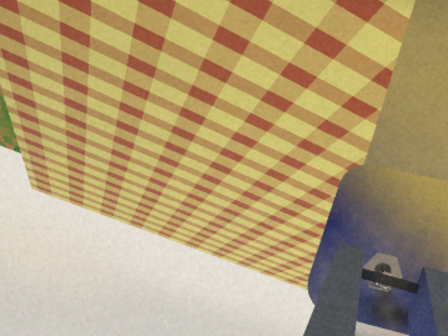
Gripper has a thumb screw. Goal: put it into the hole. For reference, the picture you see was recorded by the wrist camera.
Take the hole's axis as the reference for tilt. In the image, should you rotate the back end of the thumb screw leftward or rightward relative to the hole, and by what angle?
Leftward, 7.5°
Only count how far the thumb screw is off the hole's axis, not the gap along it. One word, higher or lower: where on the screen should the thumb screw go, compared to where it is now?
higher
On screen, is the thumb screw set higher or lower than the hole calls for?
lower
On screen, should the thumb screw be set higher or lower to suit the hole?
higher
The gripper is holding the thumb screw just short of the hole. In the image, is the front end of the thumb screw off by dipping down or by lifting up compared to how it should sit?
up
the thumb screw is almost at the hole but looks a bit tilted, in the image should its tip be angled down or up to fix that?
its tip should be angled down.
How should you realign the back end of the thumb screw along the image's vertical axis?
Tilt it up
